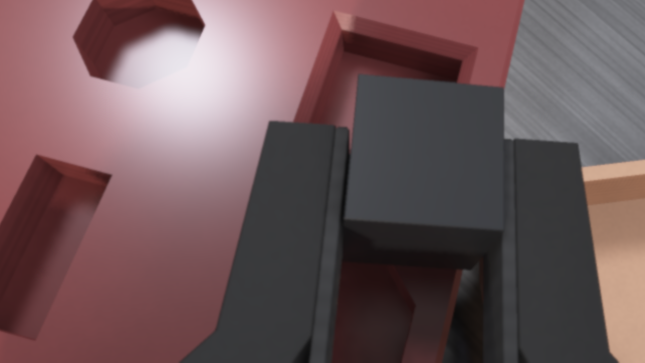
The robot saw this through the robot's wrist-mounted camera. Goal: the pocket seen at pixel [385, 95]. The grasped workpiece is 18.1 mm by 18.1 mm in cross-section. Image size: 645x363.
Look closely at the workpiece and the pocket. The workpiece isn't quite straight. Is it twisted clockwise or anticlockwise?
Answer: anticlockwise

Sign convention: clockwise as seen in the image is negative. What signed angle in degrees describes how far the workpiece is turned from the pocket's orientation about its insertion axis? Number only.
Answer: 12

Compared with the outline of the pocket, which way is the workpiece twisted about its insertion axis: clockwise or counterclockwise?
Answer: It's twisted counterclockwise.

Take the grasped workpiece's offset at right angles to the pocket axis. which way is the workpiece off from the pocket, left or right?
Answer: right

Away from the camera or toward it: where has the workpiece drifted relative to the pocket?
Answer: Toward it

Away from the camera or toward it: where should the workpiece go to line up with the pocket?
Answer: Away from it

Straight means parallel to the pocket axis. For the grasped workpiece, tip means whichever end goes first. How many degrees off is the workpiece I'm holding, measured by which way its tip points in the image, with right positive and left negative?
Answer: -3°
